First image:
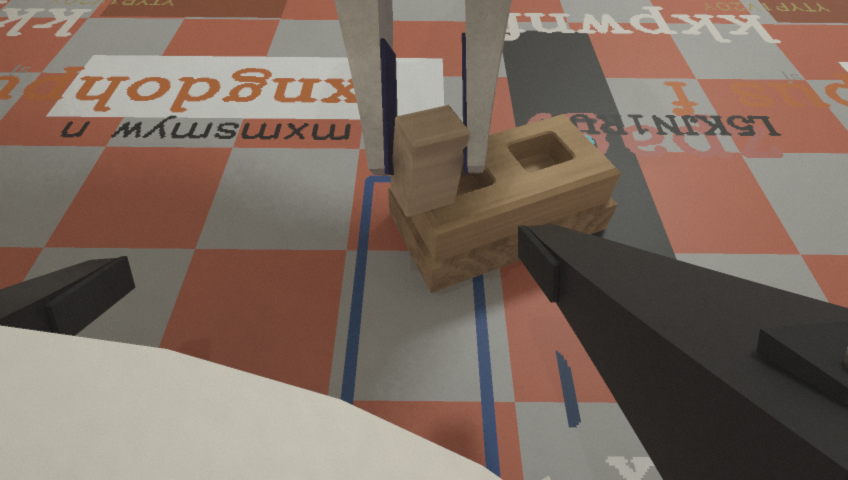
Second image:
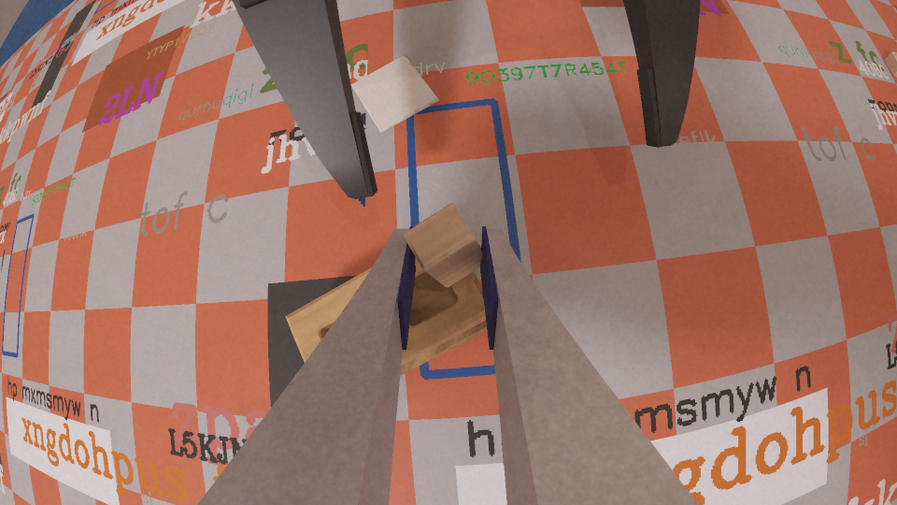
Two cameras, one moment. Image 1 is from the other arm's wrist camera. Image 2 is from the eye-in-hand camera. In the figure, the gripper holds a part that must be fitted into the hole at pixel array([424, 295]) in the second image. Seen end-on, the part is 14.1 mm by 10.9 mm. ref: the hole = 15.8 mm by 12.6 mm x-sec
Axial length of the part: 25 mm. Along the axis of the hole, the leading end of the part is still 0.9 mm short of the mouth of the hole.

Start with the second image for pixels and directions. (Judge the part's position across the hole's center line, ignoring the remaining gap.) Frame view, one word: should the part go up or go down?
down

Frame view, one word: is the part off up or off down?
up

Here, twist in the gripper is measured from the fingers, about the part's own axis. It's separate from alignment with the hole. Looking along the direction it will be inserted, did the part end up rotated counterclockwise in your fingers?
Yes

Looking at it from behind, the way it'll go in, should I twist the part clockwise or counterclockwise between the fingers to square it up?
clockwise

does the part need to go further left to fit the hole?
yes

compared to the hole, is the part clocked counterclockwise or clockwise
counterclockwise
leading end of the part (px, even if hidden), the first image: x=422, y=196
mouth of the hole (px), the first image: x=460, y=175
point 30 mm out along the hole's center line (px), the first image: x=469, y=80
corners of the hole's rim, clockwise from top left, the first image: x=424, y=168, x=475, y=153, x=496, y=182, x=443, y=199
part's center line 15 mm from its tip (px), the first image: x=428, y=154
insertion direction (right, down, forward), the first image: [-0.01, 0.62, 0.78]
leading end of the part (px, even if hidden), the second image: x=458, y=260
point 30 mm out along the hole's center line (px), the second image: x=400, y=274
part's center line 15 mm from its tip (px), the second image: x=446, y=246
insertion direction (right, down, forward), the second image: [0.12, 0.26, 0.96]
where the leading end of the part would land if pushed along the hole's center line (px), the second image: x=458, y=260
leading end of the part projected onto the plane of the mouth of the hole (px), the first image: x=422, y=199

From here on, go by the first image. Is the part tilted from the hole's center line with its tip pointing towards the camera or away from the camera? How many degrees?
0 deg

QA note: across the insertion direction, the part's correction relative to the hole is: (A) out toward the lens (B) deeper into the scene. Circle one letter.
B

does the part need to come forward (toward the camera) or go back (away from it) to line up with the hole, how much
back, 9.7 mm
